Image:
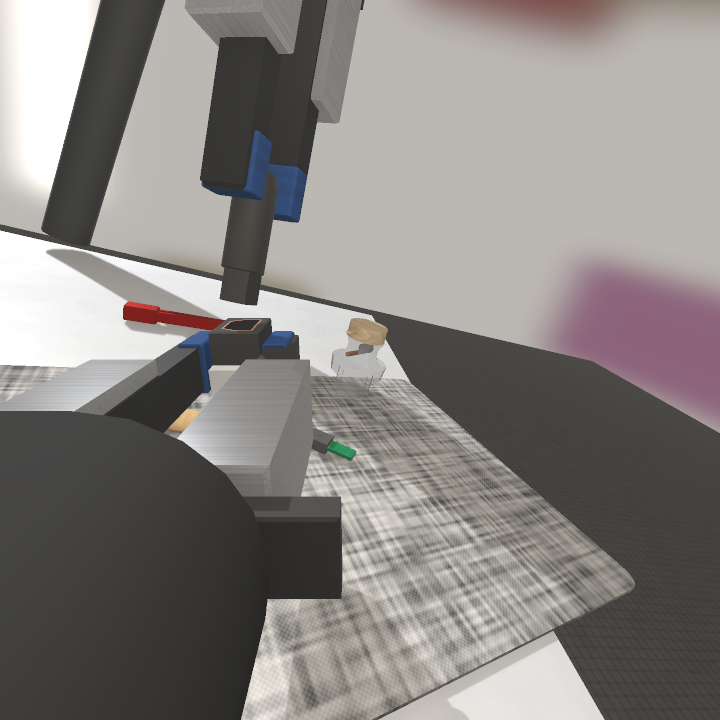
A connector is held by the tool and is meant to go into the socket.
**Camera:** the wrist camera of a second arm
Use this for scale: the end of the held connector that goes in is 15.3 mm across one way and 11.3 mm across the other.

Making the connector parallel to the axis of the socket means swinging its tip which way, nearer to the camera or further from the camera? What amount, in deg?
Further, 9°
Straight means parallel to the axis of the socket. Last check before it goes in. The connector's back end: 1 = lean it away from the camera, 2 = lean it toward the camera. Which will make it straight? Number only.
2
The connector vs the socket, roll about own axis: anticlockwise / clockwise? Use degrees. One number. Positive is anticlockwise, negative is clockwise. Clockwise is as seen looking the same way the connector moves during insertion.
-5
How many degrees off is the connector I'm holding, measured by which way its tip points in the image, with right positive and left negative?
-15°
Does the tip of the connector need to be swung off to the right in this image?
Yes.
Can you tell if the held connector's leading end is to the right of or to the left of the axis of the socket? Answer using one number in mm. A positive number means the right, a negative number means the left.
-0.5
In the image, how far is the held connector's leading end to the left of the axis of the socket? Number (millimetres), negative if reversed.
0.5
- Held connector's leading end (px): x=237, y=302
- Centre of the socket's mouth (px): x=241, y=324
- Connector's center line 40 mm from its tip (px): x=253, y=204
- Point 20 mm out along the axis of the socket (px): x=236, y=276
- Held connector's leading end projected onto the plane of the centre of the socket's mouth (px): x=240, y=323
